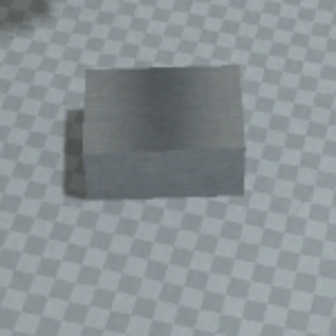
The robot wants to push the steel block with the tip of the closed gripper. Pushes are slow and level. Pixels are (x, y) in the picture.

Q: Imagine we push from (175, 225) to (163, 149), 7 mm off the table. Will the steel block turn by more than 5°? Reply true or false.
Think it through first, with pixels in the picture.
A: In the picture, it goes mostly up.
The center of mass is at (164, 132). Projected to the push's height, it's at (165, 147).
The push's line passes through the center of mass.
Pushing up, through the center of mass, slides it with almost no turn.
Answer: false
